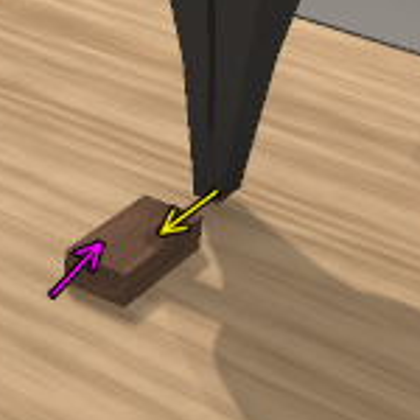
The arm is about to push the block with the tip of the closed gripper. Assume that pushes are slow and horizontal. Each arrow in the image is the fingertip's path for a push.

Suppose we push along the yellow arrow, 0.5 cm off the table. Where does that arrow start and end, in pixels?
From [217, 191] to [162, 232]

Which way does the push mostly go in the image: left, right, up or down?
left

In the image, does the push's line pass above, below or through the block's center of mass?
Through it

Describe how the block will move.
It slides along with almost no turn.
